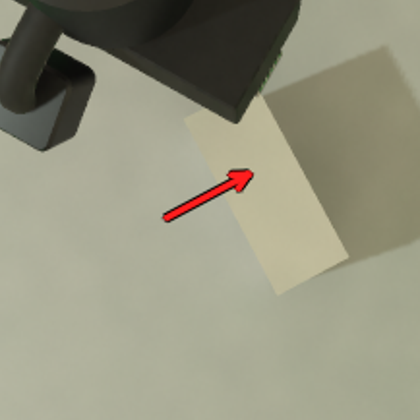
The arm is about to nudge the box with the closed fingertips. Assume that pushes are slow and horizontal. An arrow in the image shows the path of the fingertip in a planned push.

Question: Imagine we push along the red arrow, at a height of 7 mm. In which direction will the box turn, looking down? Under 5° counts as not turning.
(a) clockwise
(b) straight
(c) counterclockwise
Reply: a
